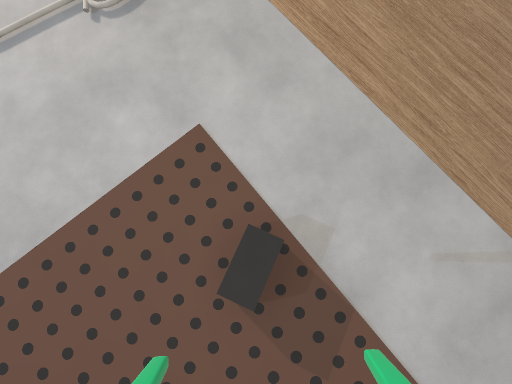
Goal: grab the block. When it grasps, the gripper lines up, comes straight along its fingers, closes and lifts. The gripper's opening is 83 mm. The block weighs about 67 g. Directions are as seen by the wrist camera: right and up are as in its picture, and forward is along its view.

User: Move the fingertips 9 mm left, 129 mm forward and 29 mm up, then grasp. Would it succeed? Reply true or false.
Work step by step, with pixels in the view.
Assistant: Open fingertips: (200, 243) and (299, 239)
Their height above the table: 30 mm
Way in: clear.
The fingers overlap it by 10 mm from their tips.
Width at the pads: 35 mm
Once gripped, the pads press on it about 20° from head-on.
Weight: about 67 g
Center of mass: (251, 265)
The pads can hold that.
Answer: true
